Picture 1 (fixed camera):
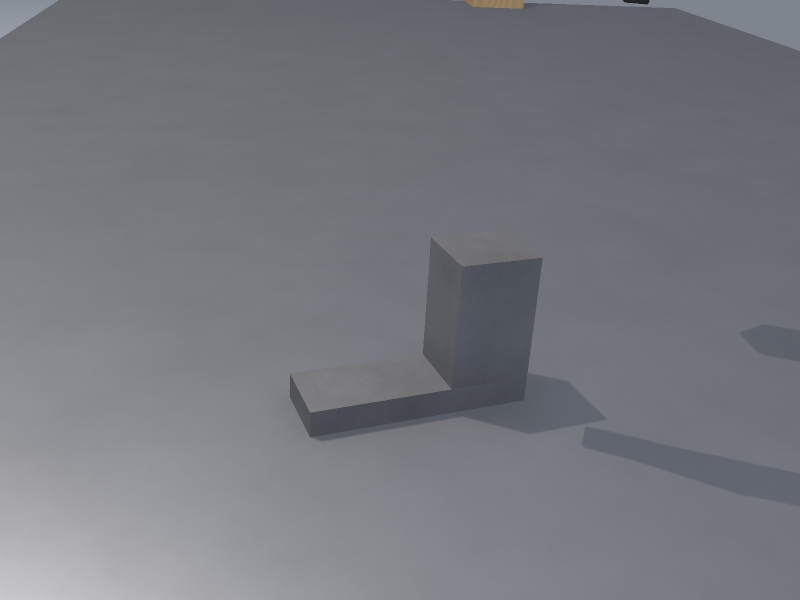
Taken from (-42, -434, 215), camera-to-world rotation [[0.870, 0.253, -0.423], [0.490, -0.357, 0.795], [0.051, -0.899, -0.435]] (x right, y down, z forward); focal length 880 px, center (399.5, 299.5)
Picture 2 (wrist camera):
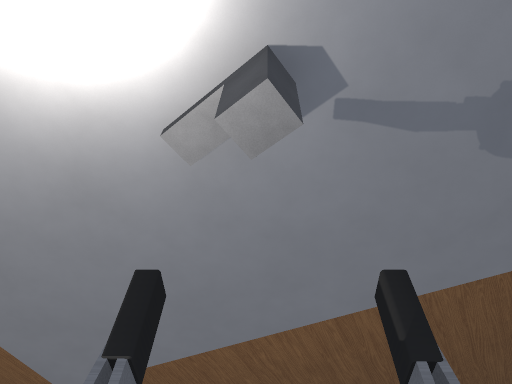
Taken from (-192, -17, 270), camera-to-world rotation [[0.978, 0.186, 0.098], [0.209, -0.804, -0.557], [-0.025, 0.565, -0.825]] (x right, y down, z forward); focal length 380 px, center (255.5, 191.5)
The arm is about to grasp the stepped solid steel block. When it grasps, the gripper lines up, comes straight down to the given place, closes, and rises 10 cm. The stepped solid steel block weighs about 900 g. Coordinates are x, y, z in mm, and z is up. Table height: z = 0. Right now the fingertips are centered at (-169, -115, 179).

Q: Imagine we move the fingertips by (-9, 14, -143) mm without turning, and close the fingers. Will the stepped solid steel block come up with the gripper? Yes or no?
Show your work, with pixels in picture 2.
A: Open fingertips: (202, 96) and (318, 94)
Their height above the table: 35 mm
Way in: clear.
The fingers overlap it by 36 mm from their tips.
Width at the pads: 49 mm
Once gripped, the pads press on it head-on.
Weight: about 900 g
Center of mass: (246, 105), 13 mm horizontally from the middle of where it's gripped
The pads can hold that.
Answer: Yes
